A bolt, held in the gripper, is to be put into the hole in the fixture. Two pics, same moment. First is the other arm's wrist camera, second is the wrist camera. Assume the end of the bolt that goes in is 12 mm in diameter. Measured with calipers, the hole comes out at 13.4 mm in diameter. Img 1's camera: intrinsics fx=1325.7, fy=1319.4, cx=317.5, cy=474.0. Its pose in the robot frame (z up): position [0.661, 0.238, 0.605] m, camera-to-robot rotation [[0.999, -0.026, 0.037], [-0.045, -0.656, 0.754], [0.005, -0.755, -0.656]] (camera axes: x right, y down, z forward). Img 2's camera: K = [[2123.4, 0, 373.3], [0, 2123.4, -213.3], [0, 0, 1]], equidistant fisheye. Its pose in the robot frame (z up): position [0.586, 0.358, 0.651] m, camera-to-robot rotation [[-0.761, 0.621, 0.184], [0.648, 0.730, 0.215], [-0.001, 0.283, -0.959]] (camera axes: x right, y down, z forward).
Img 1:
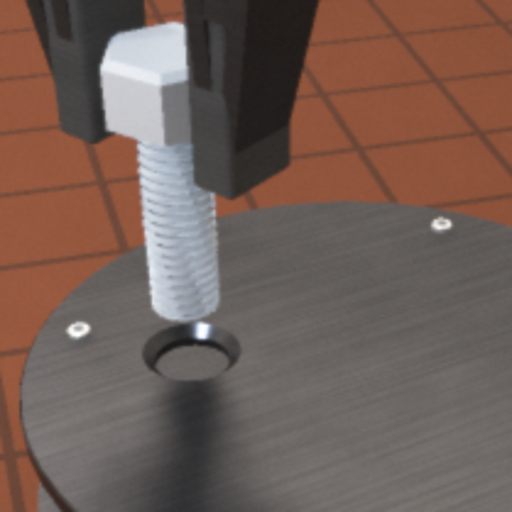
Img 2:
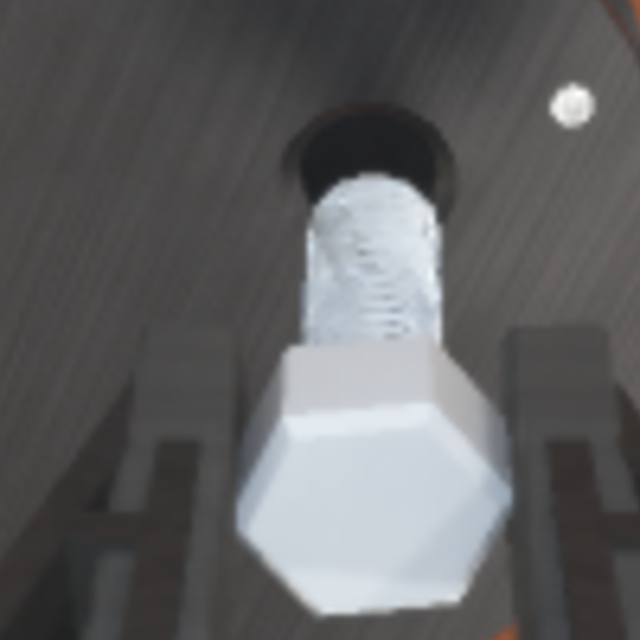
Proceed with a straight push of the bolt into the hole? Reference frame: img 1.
Yes. It's lined up and straight, so guide it straight in.
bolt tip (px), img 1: (186, 304)
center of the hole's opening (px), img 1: (191, 351)
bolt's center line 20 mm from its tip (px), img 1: (178, 200)
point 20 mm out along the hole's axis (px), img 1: (184, 253)
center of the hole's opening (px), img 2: (368, 182)
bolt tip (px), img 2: (372, 229)
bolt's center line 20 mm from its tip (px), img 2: (372, 342)
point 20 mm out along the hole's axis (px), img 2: (367, 285)
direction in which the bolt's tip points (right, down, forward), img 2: [0.00, -0.28, 0.96]
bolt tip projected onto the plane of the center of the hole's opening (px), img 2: (372, 181)
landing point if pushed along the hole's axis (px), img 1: (189, 350)
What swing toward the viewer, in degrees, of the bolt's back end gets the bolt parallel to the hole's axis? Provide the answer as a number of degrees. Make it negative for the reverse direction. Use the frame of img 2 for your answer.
0.0
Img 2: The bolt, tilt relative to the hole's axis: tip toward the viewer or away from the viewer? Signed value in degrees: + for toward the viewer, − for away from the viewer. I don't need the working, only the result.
0.0
